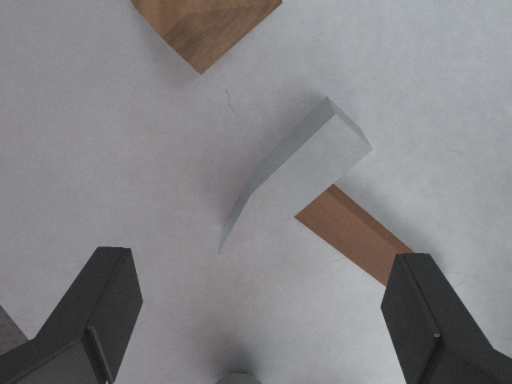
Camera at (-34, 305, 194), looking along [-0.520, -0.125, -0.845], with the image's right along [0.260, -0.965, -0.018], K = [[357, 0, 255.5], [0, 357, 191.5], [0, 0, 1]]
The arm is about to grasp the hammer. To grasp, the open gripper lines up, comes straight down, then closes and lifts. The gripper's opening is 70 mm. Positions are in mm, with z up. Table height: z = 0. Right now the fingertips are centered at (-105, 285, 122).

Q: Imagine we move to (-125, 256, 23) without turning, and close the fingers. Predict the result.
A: It's held firmly, and lifts cleanly.

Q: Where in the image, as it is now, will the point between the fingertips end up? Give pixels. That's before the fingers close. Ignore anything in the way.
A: (304, 181)

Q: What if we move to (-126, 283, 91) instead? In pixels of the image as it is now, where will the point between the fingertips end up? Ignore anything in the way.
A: (253, 256)

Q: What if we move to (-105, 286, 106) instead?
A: (260, 239)

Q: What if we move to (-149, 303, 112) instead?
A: (183, 332)

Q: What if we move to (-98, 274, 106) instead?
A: (304, 230)

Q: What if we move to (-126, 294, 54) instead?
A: (233, 199)

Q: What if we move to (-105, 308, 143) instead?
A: (163, 324)

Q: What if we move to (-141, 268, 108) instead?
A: (281, 327)
